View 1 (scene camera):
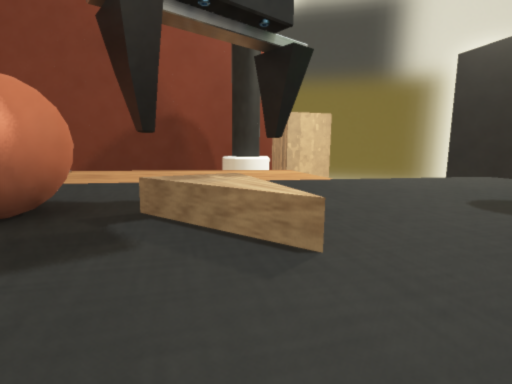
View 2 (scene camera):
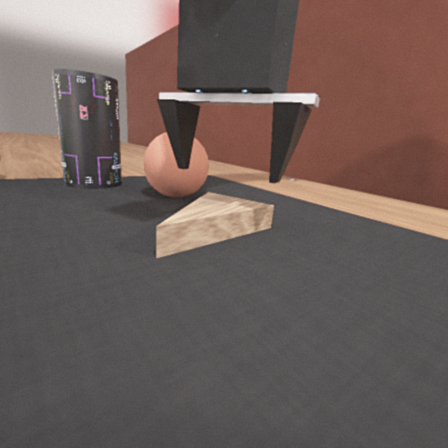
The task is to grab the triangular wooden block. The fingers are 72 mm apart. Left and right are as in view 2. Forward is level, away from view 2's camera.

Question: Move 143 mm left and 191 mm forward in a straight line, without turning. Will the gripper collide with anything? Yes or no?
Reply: Yes
